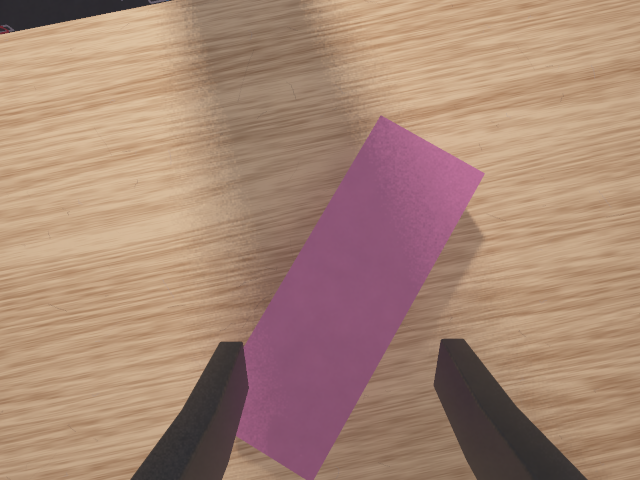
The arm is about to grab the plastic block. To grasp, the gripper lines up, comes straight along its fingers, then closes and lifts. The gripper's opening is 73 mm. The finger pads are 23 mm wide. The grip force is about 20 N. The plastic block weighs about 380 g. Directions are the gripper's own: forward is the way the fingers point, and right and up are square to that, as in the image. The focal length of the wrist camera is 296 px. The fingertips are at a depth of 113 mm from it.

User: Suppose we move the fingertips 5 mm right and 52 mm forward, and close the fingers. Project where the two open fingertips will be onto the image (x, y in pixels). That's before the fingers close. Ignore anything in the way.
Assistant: [277, 294] and [410, 292]

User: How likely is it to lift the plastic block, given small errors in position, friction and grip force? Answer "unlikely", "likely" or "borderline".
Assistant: unlikely

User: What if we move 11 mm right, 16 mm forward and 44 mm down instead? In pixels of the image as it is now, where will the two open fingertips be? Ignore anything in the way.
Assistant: [286, 410] and [436, 409]

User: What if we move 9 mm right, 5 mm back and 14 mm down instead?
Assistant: [270, 403] and [460, 401]

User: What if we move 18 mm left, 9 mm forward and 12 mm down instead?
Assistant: [211, 373] and [383, 371]

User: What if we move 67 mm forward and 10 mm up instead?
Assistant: [271, 265] and [396, 263]
